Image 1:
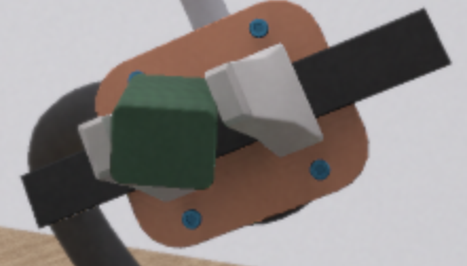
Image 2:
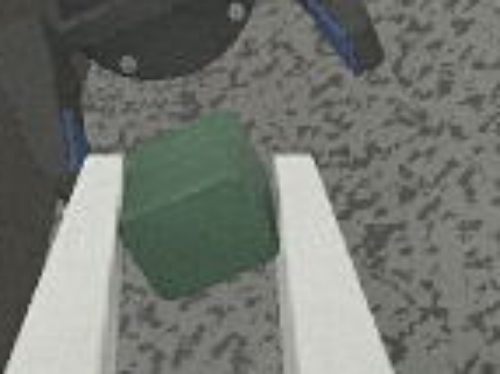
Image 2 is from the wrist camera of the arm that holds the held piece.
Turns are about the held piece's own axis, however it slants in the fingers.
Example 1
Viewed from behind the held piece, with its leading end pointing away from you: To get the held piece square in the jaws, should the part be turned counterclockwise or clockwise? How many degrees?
Clockwise, 26.9°

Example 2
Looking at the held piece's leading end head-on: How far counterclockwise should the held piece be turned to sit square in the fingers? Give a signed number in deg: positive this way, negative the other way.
26.9

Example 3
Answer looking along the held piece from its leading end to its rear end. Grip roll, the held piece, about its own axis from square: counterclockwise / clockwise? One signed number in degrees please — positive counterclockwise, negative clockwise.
-26.9

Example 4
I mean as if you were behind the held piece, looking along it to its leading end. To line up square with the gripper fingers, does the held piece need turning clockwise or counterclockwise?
Clockwise
